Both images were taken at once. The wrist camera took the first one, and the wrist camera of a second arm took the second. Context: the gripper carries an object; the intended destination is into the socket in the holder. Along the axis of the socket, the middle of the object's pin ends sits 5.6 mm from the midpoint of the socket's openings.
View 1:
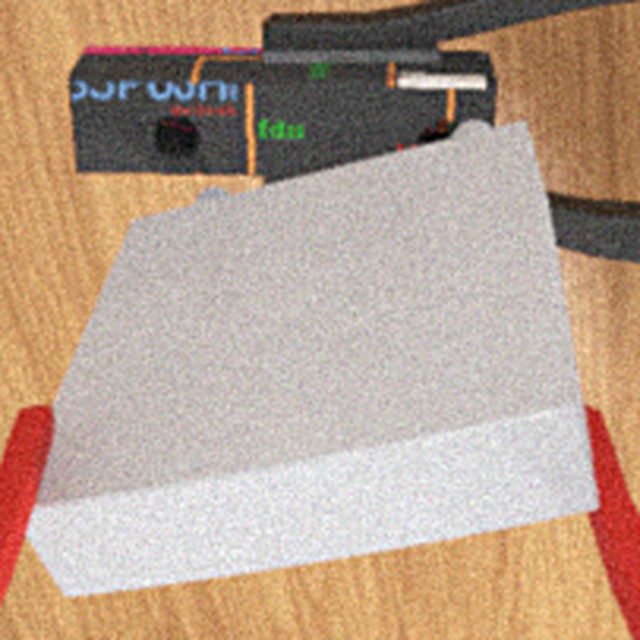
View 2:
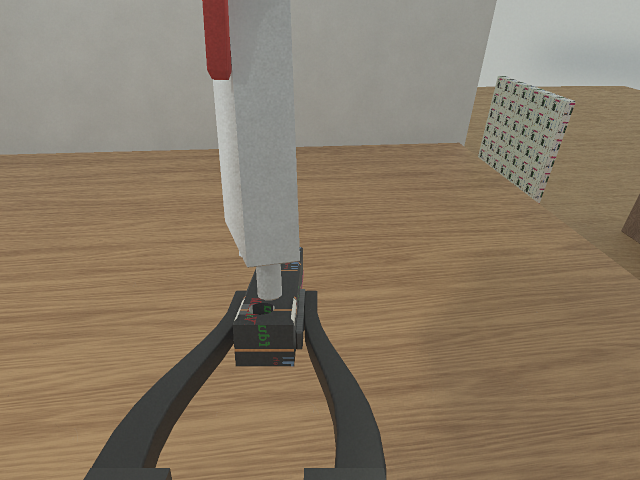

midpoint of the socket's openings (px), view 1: (309, 139)
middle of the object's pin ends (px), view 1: (342, 172)
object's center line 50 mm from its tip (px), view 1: (318, 347)
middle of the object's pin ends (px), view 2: (257, 273)
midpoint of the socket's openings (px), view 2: (269, 280)
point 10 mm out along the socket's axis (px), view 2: (268, 256)
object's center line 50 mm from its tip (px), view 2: (248, 131)
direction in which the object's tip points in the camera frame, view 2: [0.02, 0.96, 0.26]
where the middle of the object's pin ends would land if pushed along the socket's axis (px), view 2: (258, 287)
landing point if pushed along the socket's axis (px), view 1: (342, 158)

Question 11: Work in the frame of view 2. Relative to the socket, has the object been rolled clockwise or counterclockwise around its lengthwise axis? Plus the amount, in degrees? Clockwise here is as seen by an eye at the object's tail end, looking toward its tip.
counterclockwise, 18 deg

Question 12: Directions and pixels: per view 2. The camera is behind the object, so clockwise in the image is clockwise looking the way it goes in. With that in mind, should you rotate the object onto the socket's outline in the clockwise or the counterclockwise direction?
Rotate it in the clockwise direction.

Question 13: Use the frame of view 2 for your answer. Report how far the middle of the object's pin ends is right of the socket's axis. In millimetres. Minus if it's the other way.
-4.4

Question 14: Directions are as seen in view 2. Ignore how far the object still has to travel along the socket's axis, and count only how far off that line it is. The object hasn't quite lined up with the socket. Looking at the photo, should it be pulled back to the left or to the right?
It should be pulled back to the right.

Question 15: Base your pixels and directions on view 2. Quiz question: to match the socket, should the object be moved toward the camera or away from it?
Away from it

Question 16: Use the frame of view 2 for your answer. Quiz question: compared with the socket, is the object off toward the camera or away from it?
Toward it

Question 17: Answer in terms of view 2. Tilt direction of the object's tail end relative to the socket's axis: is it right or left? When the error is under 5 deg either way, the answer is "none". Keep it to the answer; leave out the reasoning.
none

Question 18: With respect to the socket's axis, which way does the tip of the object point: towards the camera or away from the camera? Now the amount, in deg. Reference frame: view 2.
towards, 3 deg

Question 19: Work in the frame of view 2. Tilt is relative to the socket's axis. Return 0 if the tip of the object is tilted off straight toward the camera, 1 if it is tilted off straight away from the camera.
0

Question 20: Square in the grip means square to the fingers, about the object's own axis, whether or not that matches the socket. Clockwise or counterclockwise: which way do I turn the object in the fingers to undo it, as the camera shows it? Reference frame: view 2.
clockwise

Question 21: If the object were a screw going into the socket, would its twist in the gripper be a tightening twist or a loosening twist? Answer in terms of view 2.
It would be a loosening twist of 18 degrees.

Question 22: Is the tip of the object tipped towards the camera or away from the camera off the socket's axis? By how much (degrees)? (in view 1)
towards, 1 deg

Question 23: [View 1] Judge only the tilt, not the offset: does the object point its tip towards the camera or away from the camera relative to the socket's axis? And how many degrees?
towards, 1 deg
